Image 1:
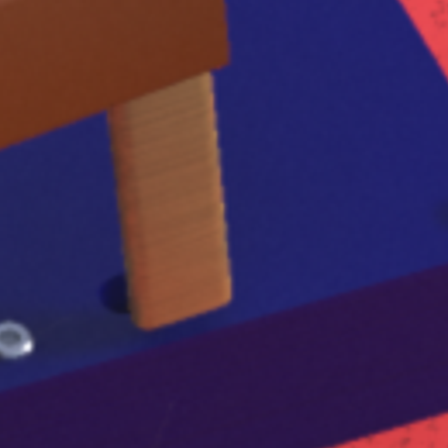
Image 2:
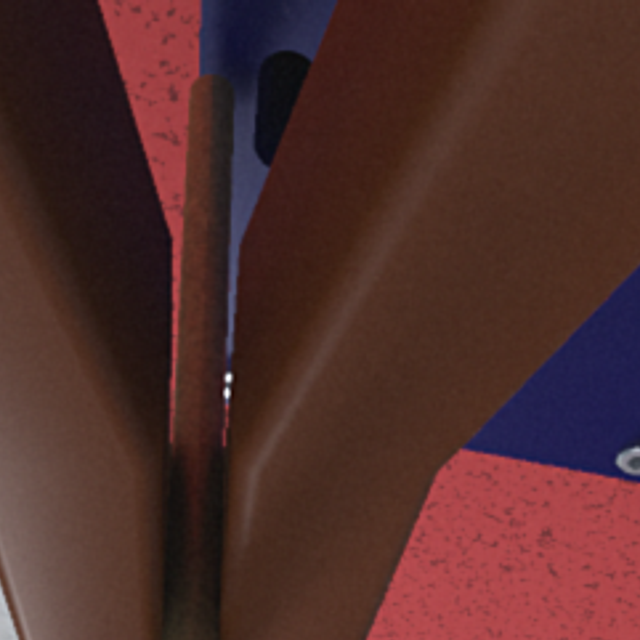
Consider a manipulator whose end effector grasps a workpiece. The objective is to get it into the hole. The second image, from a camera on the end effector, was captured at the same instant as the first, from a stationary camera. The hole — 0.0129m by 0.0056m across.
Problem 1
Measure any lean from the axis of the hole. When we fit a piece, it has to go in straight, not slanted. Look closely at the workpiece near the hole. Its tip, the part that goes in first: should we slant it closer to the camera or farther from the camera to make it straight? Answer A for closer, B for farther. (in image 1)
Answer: B

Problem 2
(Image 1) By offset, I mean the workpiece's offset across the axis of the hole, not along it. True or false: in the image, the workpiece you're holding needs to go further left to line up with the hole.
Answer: True

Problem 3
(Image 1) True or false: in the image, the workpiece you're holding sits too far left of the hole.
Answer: False

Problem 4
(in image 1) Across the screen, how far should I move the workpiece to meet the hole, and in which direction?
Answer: 2.9 mm to the left

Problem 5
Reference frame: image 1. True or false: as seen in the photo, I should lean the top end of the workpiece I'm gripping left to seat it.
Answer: False

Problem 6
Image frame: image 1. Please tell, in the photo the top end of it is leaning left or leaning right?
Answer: left

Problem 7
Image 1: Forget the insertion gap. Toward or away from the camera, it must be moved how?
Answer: Away from the camera

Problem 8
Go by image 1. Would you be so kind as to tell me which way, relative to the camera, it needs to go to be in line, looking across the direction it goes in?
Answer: Away from the camera
